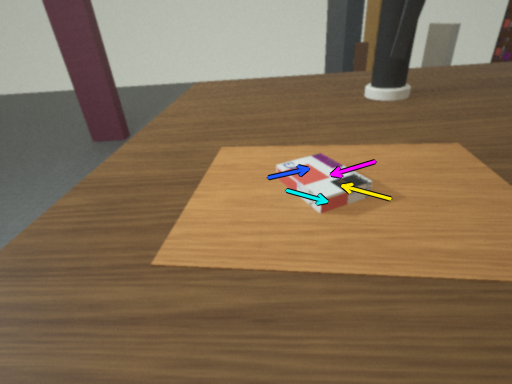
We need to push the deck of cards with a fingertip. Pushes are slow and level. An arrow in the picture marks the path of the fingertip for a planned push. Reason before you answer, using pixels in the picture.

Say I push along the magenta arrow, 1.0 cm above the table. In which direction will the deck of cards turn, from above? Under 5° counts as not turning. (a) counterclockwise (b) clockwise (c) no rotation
Center of mass: [320, 179]
Path: [374, 161] to [332, 174]
The line of the push goes through the center of mass.
That leaves almost no lever to turn it.
Answer: c
